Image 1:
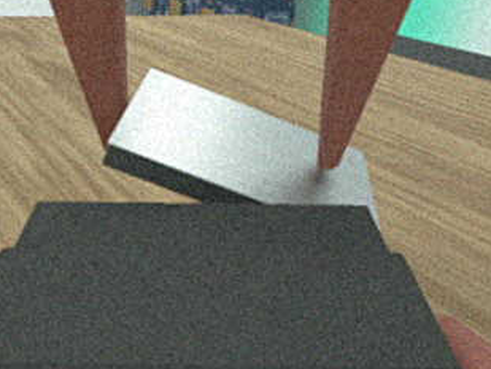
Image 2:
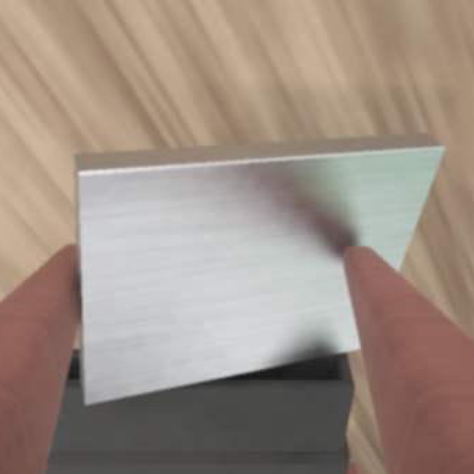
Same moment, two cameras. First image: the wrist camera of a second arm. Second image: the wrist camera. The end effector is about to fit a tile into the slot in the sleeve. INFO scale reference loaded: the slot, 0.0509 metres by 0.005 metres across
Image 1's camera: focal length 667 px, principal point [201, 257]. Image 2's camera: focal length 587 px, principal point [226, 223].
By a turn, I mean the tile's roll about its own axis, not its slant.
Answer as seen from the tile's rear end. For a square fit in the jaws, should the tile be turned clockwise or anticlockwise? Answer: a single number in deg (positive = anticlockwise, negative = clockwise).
-19
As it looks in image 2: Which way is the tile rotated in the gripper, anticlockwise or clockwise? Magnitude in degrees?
anticlockwise, 19 degrees
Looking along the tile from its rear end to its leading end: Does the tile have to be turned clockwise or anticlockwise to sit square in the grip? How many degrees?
clockwise, 19 degrees
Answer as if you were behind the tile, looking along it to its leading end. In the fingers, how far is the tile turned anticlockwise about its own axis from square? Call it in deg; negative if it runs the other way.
19
